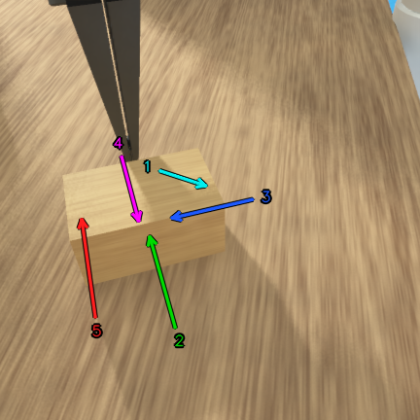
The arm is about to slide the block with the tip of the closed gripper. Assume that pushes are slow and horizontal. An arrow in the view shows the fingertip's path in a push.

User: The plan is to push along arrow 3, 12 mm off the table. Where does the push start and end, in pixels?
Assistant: From (252, 199) to (172, 217)

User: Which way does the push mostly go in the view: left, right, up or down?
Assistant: left

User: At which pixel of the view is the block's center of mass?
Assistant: (144, 213)

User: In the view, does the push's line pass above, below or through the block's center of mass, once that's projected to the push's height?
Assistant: Through it

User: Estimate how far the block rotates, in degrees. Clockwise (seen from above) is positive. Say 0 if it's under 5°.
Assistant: 0
